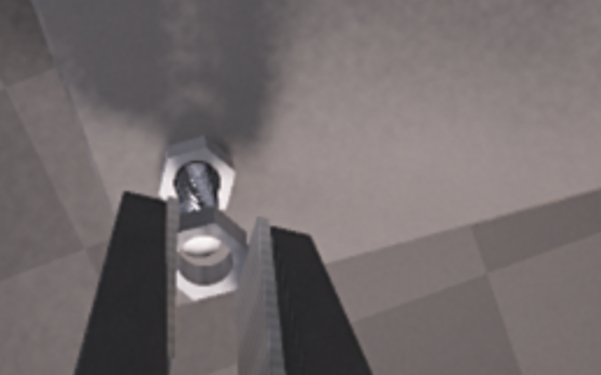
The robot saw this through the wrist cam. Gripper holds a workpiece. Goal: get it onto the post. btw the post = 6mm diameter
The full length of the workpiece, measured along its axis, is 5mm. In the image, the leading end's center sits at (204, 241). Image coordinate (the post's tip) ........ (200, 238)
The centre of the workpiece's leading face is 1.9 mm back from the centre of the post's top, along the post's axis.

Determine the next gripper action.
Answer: Swing the workpiece's back end 4 degrees toward the camera, pivoting on its leading end. Then push it straight on.
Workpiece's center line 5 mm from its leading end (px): (204, 261)
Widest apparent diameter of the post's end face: 45 px
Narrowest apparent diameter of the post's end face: 41 px
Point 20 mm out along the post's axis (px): (204, 313)
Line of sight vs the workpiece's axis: 29 degrees
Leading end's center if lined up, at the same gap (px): (200, 244)
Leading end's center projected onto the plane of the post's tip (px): (203, 235)
